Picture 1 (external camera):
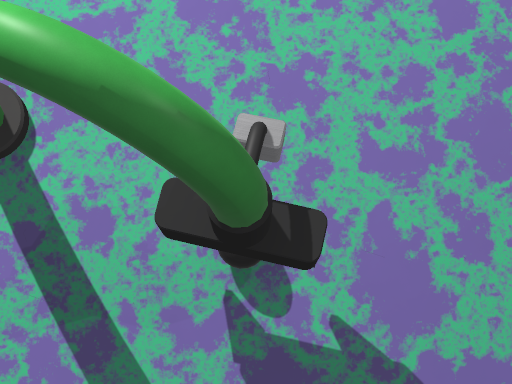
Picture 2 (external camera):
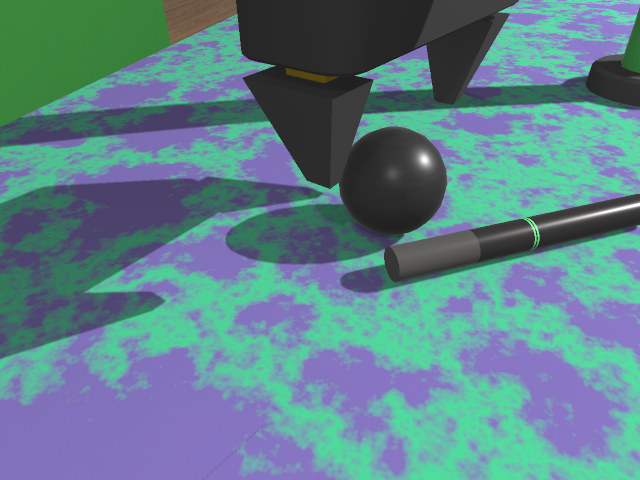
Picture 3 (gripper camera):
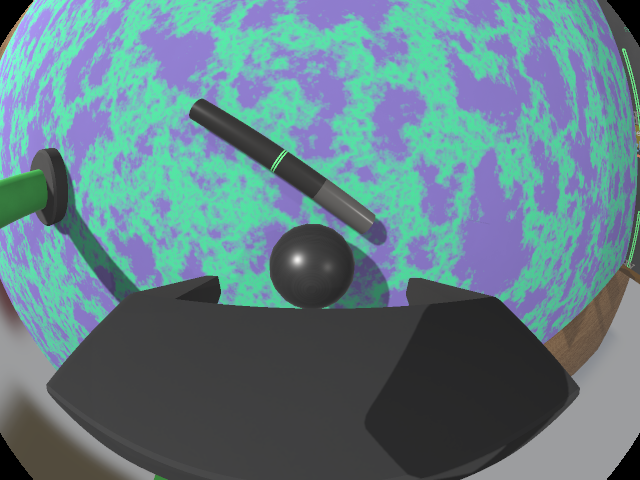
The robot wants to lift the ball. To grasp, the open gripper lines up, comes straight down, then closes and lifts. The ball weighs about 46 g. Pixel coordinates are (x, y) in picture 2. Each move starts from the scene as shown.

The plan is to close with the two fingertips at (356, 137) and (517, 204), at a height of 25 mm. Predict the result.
It slips out as the fingers close.

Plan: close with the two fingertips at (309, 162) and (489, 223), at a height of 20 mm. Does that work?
Yes

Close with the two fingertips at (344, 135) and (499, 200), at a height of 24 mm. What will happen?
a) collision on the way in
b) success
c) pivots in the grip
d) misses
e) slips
e

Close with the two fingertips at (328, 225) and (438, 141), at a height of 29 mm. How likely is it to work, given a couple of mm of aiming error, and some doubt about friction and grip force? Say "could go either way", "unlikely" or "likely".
likely

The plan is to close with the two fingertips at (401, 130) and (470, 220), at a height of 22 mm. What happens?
A finger catches its edge, and pushes it aside.

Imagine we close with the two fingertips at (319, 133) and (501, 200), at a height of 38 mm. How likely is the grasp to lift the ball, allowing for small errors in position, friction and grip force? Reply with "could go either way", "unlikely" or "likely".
could go either way

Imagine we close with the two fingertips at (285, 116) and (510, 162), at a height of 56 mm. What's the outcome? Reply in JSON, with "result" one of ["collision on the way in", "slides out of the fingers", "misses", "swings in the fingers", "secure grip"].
{"result": "misses"}

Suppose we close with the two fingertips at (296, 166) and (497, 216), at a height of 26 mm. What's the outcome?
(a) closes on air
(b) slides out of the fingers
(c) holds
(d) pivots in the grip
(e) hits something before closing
c
